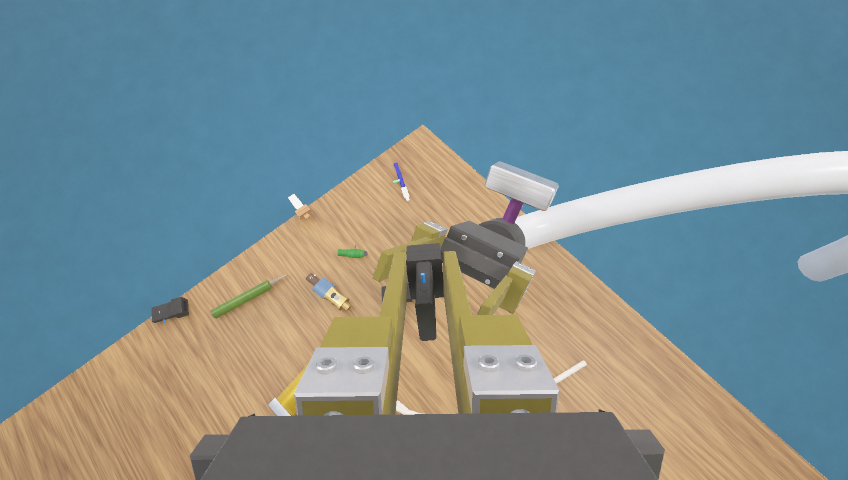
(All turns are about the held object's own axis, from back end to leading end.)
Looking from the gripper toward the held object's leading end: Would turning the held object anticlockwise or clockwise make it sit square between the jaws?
clockwise
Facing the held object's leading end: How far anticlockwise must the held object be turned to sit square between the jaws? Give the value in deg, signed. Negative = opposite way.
5
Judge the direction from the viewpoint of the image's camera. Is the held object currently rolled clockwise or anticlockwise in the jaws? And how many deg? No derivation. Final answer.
anticlockwise, 5°
